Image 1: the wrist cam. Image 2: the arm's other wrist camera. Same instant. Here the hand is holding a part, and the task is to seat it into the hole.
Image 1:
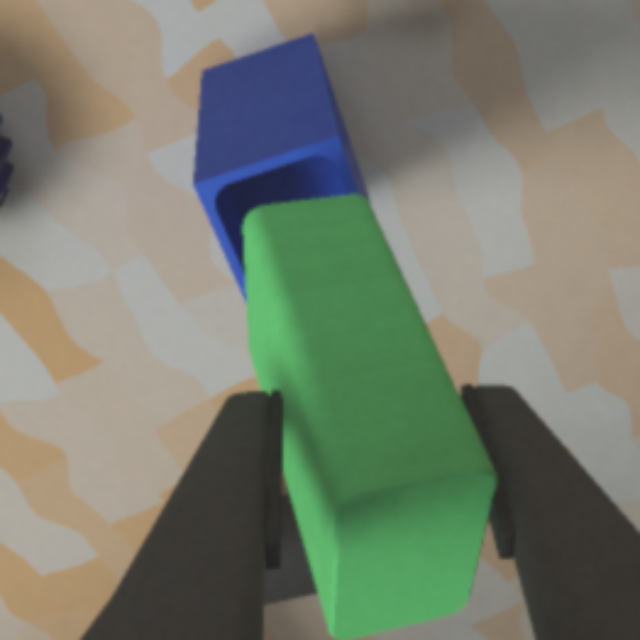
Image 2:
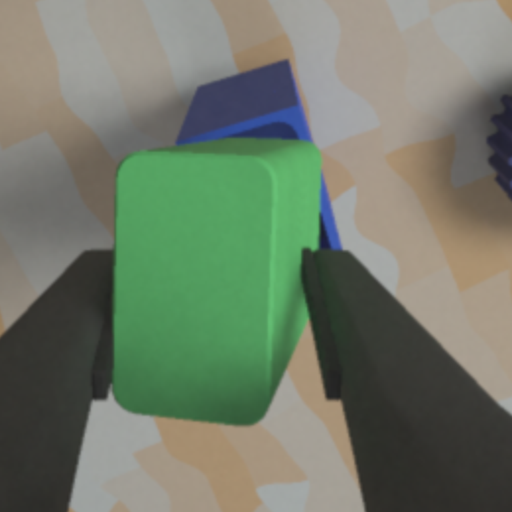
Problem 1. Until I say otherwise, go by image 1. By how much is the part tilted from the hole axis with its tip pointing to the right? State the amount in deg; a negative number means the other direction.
-9

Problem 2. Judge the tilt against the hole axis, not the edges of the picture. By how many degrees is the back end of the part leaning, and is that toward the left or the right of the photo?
9°, toward the right.

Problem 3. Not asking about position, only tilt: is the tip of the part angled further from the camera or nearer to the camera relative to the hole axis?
nearer

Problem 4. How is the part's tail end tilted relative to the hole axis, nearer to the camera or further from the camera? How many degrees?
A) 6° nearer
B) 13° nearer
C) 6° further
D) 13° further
D

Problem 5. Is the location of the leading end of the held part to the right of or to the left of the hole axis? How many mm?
0.0 mm

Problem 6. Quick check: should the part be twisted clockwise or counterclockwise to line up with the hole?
counterclockwise
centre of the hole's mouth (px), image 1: [303, 257]
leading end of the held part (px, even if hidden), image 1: [306, 279]
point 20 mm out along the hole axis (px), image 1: [311, 315]
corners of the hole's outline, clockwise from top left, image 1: [207, 190], [331, 148], [391, 317], [279, 354]
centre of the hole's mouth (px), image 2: [264, 212]
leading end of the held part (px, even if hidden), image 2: [265, 226]
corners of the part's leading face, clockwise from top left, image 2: [217, 139], [319, 143], [312, 314], [212, 306]
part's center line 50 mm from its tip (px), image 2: [205, 277]
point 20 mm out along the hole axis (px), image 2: [265, 249]
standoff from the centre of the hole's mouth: 8.1 mm
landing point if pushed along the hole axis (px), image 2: [264, 212]
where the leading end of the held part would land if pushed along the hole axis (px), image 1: [303, 257]

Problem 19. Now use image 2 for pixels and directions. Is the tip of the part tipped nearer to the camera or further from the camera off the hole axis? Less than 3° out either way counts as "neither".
further
